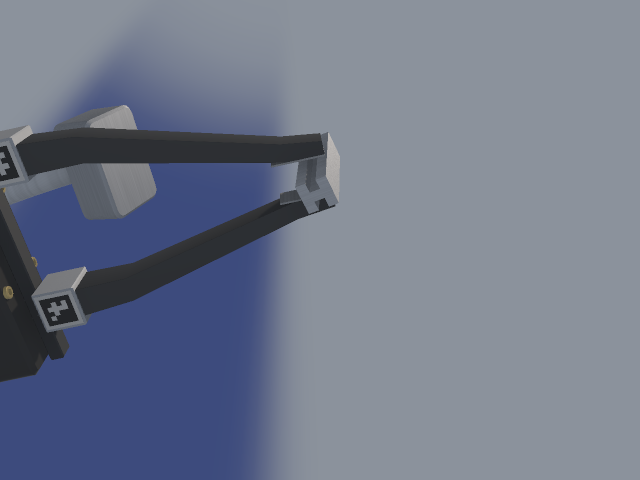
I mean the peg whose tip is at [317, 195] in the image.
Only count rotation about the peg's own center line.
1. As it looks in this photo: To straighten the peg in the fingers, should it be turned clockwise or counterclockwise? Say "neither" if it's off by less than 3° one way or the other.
clockwise

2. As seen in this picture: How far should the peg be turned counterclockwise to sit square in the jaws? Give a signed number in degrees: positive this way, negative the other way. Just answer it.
-12

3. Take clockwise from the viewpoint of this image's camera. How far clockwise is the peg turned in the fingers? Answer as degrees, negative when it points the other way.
-12

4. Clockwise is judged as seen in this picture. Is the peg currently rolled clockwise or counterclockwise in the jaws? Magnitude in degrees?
counterclockwise, 12°
